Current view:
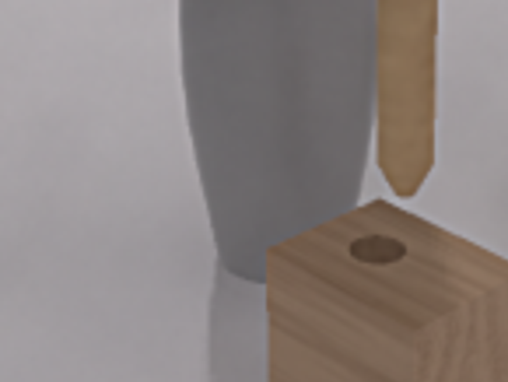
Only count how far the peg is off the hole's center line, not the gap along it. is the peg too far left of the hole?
no
